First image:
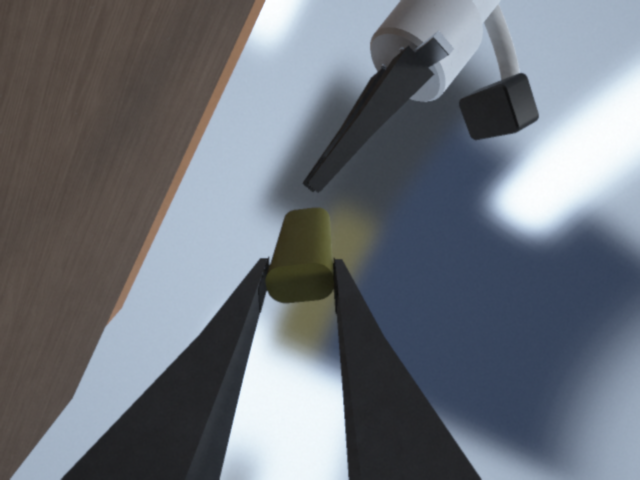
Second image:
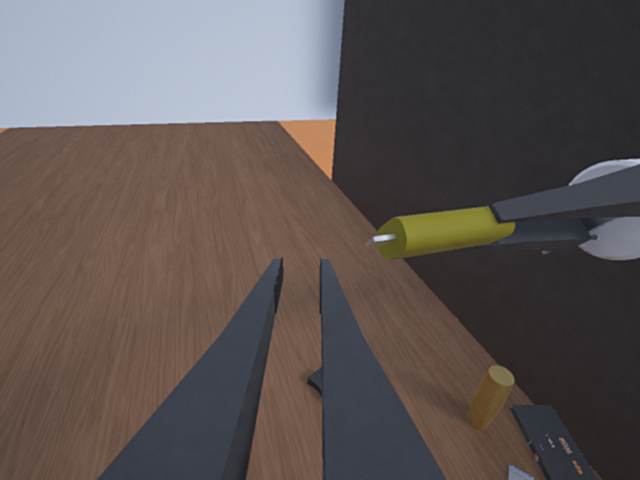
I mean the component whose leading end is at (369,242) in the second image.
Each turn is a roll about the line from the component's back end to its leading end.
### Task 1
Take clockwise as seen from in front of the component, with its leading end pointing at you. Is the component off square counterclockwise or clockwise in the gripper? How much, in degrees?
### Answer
8.1 deg clockwise
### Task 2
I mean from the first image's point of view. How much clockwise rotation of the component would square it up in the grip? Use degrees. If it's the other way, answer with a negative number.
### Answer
+8.1
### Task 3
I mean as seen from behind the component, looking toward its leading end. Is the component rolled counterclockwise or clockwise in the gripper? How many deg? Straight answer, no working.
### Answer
8.1 deg counterclockwise
